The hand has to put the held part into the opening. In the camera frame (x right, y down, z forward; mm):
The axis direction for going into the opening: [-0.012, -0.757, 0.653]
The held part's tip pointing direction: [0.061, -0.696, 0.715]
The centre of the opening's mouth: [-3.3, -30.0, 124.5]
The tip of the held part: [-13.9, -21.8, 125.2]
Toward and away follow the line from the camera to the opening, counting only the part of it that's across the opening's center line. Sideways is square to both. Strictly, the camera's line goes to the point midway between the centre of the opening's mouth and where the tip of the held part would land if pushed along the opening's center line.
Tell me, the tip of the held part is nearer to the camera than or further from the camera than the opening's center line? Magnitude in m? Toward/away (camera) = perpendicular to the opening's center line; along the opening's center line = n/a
Further, 0.0069 m
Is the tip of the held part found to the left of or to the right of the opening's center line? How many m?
Left, 0.0100 m
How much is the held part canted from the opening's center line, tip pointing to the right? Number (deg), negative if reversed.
+5
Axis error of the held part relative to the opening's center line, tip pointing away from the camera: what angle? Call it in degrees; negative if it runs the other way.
+5
